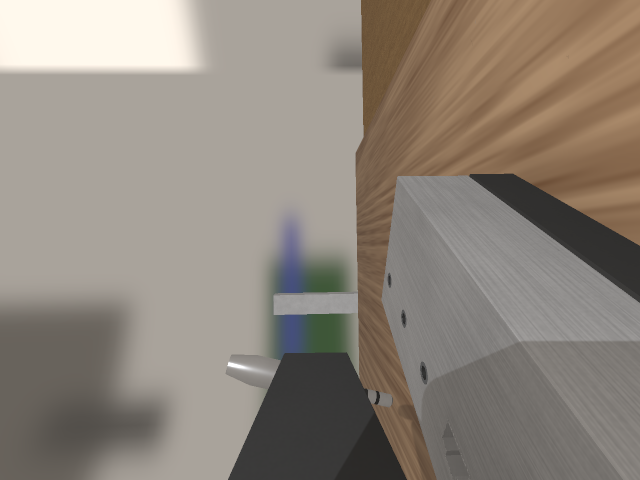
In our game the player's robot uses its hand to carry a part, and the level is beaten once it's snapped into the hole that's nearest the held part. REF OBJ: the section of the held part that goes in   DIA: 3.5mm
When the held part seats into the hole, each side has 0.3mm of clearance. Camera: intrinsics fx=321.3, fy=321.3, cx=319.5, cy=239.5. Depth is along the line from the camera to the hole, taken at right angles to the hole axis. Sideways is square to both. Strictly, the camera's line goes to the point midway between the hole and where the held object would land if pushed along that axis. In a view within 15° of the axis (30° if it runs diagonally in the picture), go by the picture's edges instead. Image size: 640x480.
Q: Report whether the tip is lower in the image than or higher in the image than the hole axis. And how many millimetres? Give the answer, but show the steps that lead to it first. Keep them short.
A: Tip at (391, 401), hole at (423, 372)
Gap along the axis ≈ 11.5 mm
Pushed straight in, it lands at (430, 399)
Its miss has a component of 27.4 px down in the image
Scale that way ≈ 3.73 px/mm
Offset = 27.4 / 3.73 = 7.3 mm
So: Lower, 7.3 mm
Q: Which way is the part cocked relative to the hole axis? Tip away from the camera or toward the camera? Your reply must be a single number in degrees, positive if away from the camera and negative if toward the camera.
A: 10
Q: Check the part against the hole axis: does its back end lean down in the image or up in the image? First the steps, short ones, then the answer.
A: Tip at (391, 401)
30 mm back along its center line: (290, 378)
If it were straight, that would be at (287, 404)
The difference has a component of 26.1 px up in the image
At about 3.91 px/mm, that's 26.1 / 3.91 = 6.7 mm
Its back end leans asin(6.7 / 30) = 13° that way, so its tip points down in the image
So: Up
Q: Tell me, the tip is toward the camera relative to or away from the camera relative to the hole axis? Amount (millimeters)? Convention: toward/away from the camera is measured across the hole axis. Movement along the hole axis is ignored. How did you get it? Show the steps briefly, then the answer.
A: Tip at (391, 401), hole at (423, 372)
Gap along the axis ≈ 11.5 mm
Pushed straight in, it lands at (430, 399)
Its miss has a component of 2.4 px toward the camera
Scale that way ≈ 1.1 px/mm
Offset = 2.4 / 1.1 = 2.2 mm
So: Toward, 2.2 mm
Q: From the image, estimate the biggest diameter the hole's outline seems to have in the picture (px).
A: 15 px
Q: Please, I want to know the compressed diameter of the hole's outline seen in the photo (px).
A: 4 px
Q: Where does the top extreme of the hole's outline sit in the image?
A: (422, 365)
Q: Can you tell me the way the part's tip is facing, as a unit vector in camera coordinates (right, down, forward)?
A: [0.96, 0.26, 0.10]
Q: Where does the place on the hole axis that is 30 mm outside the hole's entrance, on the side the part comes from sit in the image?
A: (326, 375)
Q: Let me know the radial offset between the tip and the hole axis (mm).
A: 7.7 mm
